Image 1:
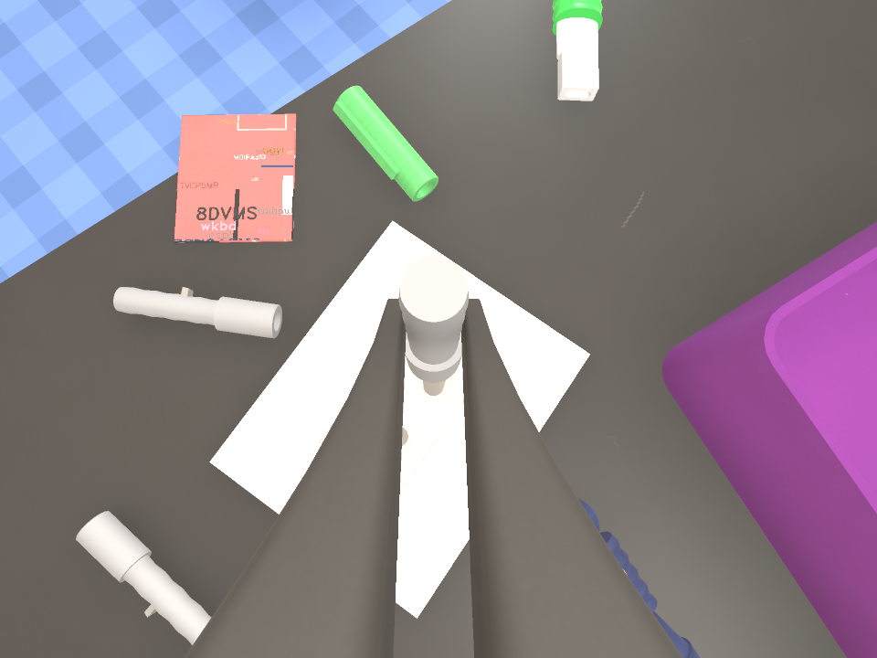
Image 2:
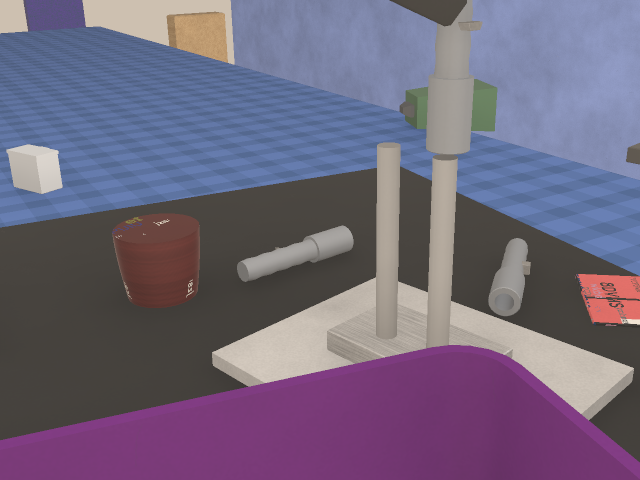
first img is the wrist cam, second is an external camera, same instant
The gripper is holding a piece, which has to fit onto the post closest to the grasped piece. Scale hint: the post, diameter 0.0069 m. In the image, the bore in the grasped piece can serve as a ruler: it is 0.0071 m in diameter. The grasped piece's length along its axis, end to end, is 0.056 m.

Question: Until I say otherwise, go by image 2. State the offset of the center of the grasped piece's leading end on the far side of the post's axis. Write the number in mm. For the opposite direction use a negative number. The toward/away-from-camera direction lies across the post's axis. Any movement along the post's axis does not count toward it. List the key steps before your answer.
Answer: Bottom at [447, 149], post at [445, 157]
Gap along the axis ≈ 2.0 mm
Pushed straight on, it lands at [447, 156]
Its miss has a component of 0.8 px away from the camera
Scale that way ≈ 0.95 px/mm
Offset = 0.8 / 0.95 = 0.8 mm
Answer: 0.8

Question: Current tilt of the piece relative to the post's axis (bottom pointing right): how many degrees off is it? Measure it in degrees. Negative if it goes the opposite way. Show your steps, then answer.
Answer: Bottom at [447, 149]
30 mm back along its center line: [453, 38]
If it were straight, that would be at [452, 38]
The difference has a component of 0.9 px right
At about 3.85 px/mm, that's 0.9 / 3.85 = 0.2 mm
Its top leans asin(0.2 / 30) = 0° that way
Answer: 0

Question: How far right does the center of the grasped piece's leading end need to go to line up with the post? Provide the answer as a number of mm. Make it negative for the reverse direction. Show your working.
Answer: Bottom at [447, 149], post at [445, 157]
Gap along the axis ≈ 2.0 mm
Pushed straight on, it lands at [447, 156]
Its miss has a component of 2.1 px right
Scale that way ≈ 3.64 px/mm
Offset = 2.1 / 3.64 = 0.6 mm
Answer: -0.6
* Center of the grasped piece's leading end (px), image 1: [433, 356]
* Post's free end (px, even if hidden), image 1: [437, 359]
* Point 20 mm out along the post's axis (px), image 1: [439, 345]
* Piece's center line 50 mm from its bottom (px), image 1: [433, 301]
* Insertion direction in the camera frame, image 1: [-0.01, 0.19, 0.98]
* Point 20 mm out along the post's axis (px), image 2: [448, 84]
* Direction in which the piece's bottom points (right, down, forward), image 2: [0.01, 0.93, 0.36]
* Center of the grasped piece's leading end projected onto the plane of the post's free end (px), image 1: [433, 357]

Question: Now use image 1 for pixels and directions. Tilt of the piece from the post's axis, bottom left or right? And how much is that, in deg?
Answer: Right, 1°
